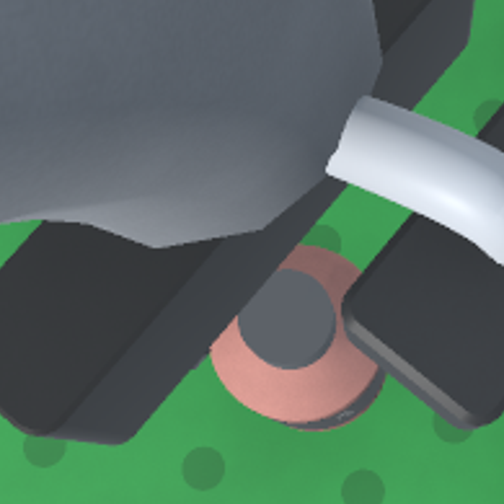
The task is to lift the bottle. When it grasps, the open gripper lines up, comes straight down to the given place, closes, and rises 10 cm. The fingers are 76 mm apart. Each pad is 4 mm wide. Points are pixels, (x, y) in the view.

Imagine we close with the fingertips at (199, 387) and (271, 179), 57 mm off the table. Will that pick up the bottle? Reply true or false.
false
